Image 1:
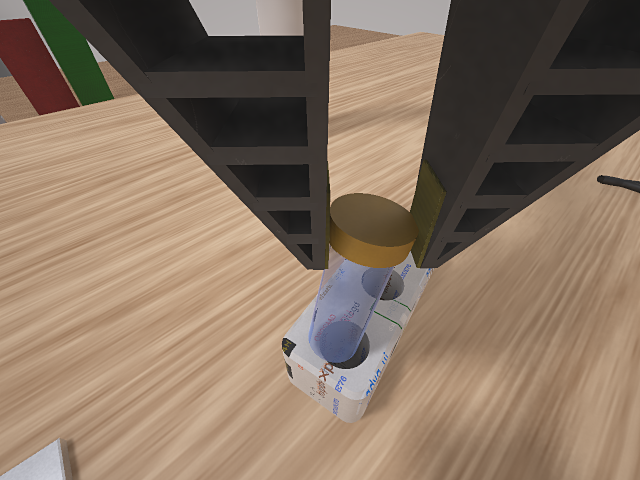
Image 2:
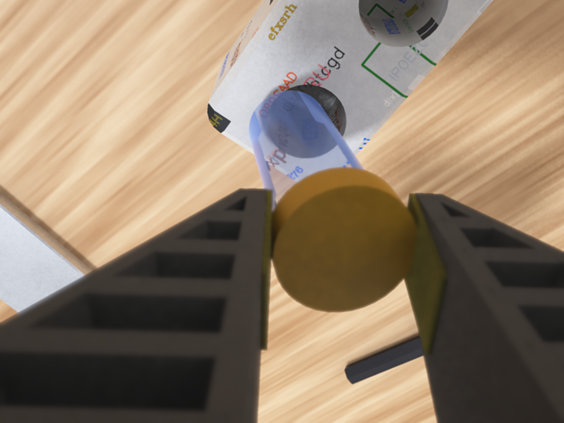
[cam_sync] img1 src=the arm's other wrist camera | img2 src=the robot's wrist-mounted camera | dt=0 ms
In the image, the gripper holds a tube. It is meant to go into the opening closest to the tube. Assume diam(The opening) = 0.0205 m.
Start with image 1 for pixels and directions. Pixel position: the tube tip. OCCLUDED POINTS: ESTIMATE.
(332, 339)
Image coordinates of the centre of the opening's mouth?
(344, 343)
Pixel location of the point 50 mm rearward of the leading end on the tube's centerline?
(364, 245)
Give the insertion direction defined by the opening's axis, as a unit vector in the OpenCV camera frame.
[0.00, 0.72, 0.70]
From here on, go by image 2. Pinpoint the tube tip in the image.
(287, 128)
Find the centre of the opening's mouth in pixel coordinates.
(306, 122)
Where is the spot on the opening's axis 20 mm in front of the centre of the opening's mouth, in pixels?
(308, 158)
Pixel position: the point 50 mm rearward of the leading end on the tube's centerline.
(332, 223)
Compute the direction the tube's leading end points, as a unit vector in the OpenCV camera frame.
[-0.15, -0.46, 0.87]
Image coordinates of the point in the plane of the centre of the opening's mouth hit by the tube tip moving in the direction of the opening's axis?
(287, 122)
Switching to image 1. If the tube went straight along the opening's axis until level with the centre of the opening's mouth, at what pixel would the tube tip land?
(332, 343)
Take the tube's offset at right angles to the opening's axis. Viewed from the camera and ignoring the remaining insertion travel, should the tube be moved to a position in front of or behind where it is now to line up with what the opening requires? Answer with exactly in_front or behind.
behind
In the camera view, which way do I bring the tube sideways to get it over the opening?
To the right
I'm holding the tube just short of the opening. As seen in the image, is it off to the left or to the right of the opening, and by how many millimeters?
To the left, 5 mm
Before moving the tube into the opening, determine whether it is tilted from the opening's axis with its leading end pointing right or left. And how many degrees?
Left, 8°
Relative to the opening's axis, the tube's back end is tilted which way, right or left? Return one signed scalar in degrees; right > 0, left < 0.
8
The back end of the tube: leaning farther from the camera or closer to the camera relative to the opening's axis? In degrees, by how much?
Farther, 6°
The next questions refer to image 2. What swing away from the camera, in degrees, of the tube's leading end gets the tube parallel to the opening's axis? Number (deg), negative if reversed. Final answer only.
-4
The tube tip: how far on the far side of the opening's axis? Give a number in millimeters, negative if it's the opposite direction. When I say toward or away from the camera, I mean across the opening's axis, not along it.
0
